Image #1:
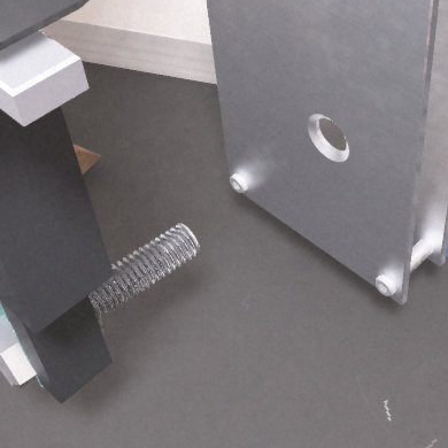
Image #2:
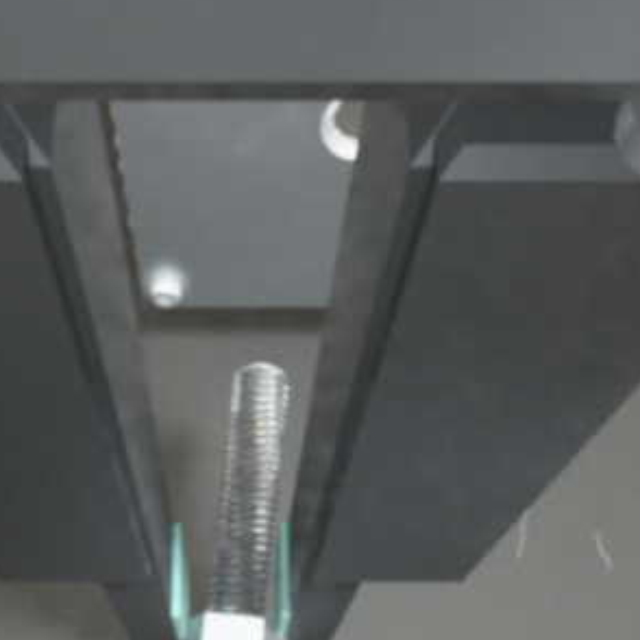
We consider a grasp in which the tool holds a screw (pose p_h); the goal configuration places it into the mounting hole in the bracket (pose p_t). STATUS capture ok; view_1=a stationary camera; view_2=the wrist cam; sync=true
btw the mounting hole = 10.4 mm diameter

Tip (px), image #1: [189, 238]
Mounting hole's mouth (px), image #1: [327, 138]
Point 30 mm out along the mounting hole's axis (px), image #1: [242, 204]
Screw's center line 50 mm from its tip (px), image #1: [11, 352]
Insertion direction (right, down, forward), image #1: [0.65, -0.54, 0.53]
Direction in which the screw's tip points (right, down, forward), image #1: [0.72, -0.49, 0.48]
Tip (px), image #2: [261, 378]
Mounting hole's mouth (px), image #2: [363, 124]
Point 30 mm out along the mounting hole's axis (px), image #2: [373, 273]
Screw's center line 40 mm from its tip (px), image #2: [239, 587]
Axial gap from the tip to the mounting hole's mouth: 35 mm
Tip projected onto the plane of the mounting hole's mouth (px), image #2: [259, 220]
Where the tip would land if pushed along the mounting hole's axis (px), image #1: [284, 165]

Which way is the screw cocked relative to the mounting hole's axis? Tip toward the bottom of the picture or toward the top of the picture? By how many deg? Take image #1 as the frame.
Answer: Down, 5 degrees

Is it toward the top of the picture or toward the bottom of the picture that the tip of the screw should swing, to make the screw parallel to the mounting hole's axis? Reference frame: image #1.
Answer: Up

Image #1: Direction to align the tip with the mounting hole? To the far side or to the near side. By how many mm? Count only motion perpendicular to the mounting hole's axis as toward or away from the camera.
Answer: Near side, 27 mm

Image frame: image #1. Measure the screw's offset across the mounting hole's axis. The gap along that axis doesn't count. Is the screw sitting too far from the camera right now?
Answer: Yes

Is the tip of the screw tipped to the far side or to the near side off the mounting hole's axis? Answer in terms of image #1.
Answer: Near side
